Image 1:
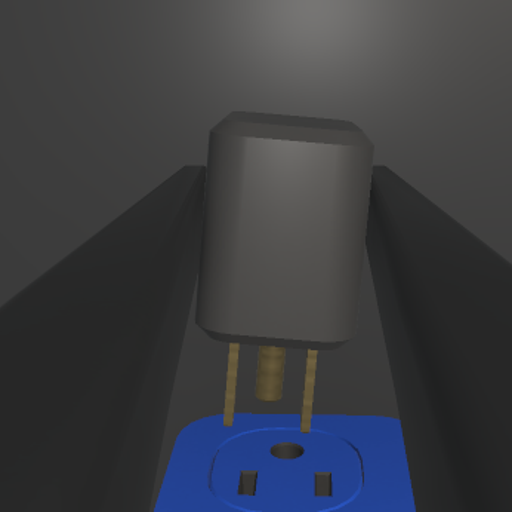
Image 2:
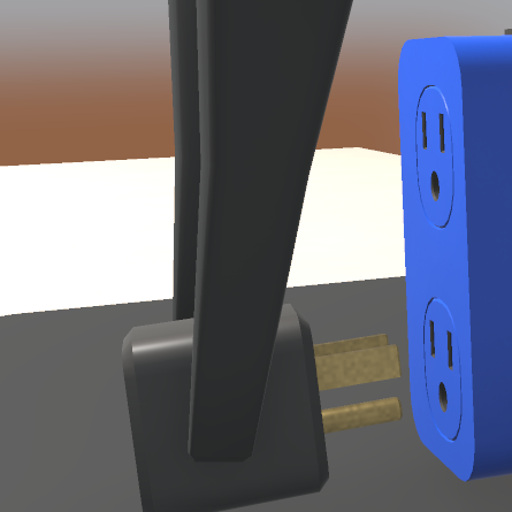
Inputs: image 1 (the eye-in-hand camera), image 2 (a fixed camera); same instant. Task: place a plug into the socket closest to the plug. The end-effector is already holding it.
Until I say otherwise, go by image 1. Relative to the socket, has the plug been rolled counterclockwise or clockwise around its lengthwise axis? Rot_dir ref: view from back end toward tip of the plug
Counterclockwise

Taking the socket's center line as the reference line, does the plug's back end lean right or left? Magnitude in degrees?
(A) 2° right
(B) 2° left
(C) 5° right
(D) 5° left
C

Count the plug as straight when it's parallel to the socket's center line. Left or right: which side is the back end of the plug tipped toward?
Right

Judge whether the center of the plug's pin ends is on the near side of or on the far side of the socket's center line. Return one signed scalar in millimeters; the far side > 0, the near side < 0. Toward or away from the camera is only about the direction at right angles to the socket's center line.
0.3

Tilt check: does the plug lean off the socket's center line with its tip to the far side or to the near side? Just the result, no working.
Near side

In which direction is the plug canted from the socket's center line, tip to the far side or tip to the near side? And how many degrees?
Near side, 4°

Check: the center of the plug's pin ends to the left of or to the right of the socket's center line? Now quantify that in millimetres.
Left, 3.3 mm

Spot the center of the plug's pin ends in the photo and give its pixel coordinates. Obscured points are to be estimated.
(267, 411)

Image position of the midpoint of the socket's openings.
(286, 467)

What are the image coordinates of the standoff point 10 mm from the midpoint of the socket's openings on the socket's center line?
(286, 413)

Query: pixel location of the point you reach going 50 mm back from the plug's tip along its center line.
(292, 122)

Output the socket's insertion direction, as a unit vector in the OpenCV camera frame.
[0.00, 0.99, 0.17]

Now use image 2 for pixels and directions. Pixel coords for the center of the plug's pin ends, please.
(397, 379)

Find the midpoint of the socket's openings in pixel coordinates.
(441, 369)

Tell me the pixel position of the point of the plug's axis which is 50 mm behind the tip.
(135, 424)

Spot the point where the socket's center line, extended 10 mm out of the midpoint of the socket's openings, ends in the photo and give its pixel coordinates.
(394, 374)

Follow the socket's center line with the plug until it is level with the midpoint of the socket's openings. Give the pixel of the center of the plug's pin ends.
(446, 373)

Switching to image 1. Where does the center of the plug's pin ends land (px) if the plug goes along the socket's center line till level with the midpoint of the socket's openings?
(267, 466)

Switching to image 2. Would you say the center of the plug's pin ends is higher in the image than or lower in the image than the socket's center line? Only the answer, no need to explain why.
Lower

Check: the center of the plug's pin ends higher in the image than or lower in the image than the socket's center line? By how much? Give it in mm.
Lower, 1.0 mm

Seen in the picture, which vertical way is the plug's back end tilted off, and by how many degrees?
Down, 3°

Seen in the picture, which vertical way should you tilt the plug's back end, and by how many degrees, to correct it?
Up, 3°
